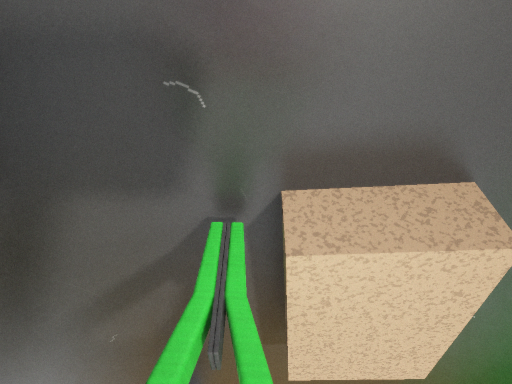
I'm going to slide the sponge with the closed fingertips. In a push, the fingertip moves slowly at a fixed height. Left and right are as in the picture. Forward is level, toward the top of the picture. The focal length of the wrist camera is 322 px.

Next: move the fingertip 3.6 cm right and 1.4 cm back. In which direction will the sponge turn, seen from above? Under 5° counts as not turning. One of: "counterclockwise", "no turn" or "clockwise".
clockwise

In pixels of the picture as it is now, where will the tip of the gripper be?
(325, 258)

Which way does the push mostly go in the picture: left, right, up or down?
right

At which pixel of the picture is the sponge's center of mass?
(364, 299)
